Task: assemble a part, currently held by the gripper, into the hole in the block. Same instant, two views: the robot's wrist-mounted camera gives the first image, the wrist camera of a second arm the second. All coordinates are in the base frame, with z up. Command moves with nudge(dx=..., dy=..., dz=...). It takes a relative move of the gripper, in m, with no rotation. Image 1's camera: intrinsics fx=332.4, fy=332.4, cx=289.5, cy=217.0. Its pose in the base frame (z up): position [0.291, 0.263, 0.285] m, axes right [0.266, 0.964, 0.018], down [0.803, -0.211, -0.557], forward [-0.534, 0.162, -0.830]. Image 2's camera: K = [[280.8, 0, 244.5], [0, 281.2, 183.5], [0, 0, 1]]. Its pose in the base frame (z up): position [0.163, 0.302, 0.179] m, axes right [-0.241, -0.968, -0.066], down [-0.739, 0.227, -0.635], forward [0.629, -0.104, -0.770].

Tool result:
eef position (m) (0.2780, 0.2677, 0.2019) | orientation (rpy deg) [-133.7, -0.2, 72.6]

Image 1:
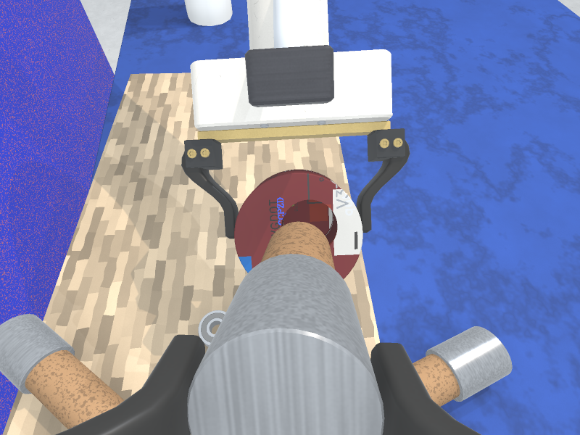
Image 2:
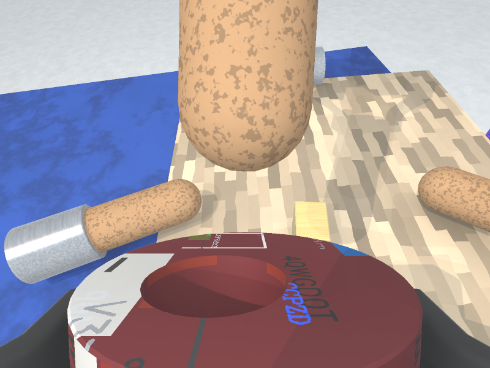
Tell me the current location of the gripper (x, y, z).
(0.2780, 0.2677, 0.2019)

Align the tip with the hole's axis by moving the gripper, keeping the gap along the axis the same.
nudge(dx=-0.0002, dy=0.0066, dz=0.0023)

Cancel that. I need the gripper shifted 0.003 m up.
nudge(dx=0.0000, dy=0.0000, dz=0.0030)
